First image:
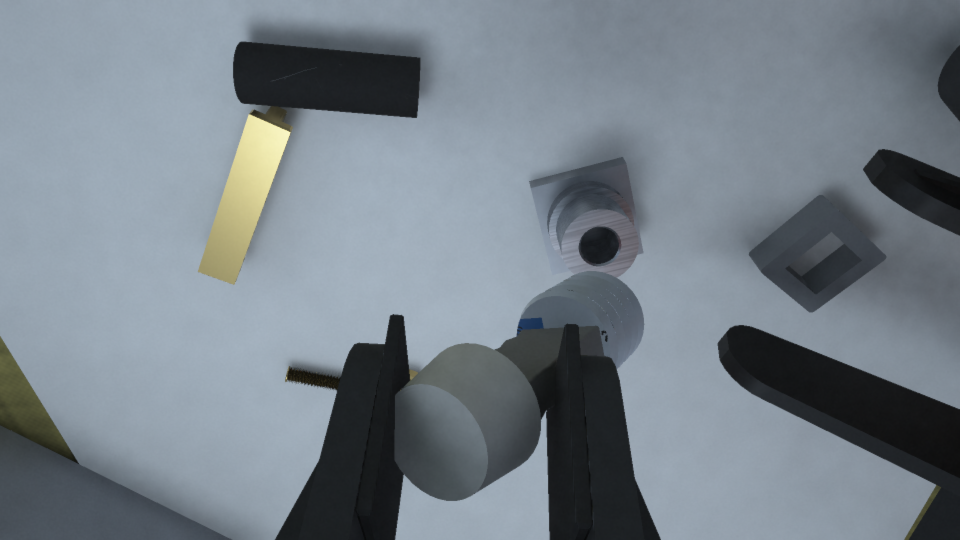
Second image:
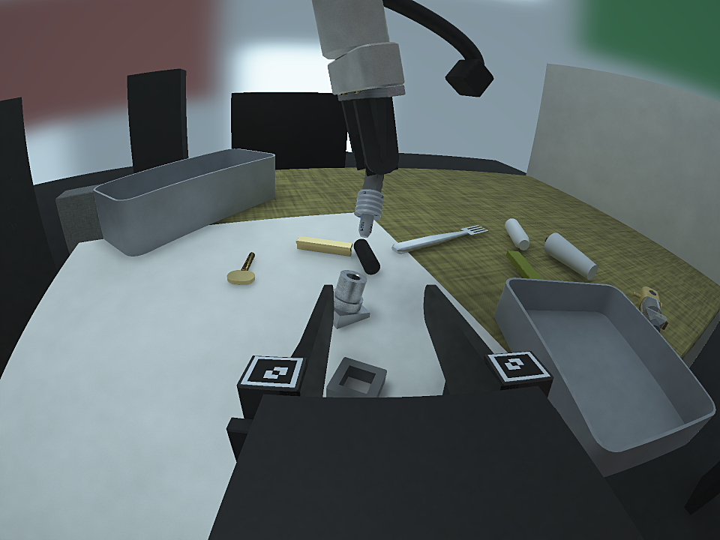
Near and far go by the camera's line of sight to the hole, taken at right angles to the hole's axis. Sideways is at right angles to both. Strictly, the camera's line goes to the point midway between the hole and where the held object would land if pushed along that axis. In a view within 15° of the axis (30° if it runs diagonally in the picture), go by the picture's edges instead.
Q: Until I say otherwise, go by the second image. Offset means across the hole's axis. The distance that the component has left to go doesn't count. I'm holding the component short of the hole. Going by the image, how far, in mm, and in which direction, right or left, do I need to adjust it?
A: 1.4 mm, right
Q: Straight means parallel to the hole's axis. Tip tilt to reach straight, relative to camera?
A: 28.9° away from the camera.
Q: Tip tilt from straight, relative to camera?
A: 28.9° toward the camera.
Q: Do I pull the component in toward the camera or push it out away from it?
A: Push it out away from the camera, 0.8 mm.
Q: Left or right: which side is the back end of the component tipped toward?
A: Left
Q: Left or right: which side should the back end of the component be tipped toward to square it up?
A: Right
